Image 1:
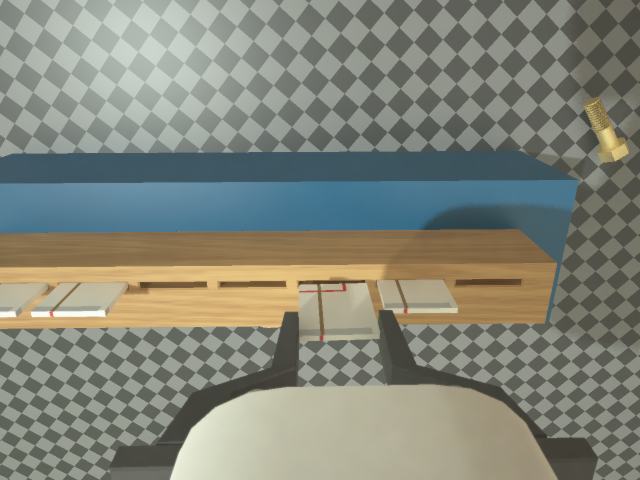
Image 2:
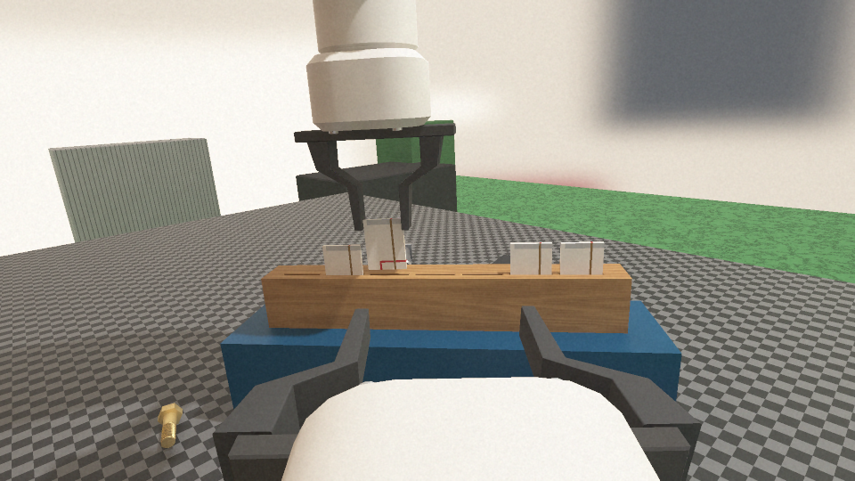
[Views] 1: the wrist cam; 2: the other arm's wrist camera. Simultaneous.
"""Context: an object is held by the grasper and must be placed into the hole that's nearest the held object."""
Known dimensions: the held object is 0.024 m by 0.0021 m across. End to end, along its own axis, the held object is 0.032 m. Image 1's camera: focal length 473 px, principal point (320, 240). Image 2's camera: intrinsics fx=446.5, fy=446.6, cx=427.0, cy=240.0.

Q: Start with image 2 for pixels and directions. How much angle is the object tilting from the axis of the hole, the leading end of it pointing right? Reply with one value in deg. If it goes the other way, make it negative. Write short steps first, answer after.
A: Leading end at (387, 269)
30 mm back along its center line: (382, 222)
If it were straight, that would be at (383, 222)
The difference has a component of 1.0 px left
At about 1.67 px/mm, that's 1.0 / 1.67 = 0.6 mm
Its tail end leans asin(0.6 / 30) = 1° that way, so its leading end points right
=> +1
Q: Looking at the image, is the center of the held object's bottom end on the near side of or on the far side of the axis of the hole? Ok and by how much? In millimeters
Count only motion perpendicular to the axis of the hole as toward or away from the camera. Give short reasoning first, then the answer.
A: Image 2: leading end at (387, 269), hole at (389, 274)
Image 1: leading end at (332, 286), hole at (331, 284)
Let g be the gap along the axis, d the offset away from image 2's camera, and s the offset to the right in image 2
s ≈ -0.6 mm
In image 2 it looks 3.1 mm out along the axis: 0.94 g + 0.35 d = 3.1
In image 1 it looks 0.7 mm out along the axis: 0.46 g + 0.87 d + 0.15 s = 0.7
Solving: g = 3.7 mm, d = -1.0 mm
=> near side, 1.0 mm
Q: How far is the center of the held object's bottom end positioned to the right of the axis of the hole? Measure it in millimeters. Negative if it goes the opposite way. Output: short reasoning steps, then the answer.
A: Leading end at (387, 269), hole at (389, 274)
Gap along the axis ≈ 3.7 mm
Pushed straight in, it lands at (388, 274)
Its miss has a component of 0.9 px left
Scale that way ≈ 1.61 px/mm
Offset = 0.9 / 1.61 = 0.6 mm
=> -0.6
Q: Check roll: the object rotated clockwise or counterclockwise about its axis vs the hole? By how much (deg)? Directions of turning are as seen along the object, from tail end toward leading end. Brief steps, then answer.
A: Across its leading end, its midline runs from (369, 269) to (406, 268)
Matched to the hole, that would run from (369, 269) to (406, 268)
So it's rolled about 0°
=> 0°
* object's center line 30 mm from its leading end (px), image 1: (339, 333)
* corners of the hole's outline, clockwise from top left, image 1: (298, 281), (365, 280), (364, 286), (298, 287)
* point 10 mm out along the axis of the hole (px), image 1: (332, 297)
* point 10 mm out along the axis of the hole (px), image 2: (387, 259)
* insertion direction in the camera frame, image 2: [0.05, 0.96, 0.28]
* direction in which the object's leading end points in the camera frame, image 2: [0.07, 0.96, 0.27]
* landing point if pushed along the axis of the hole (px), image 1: (332, 281)
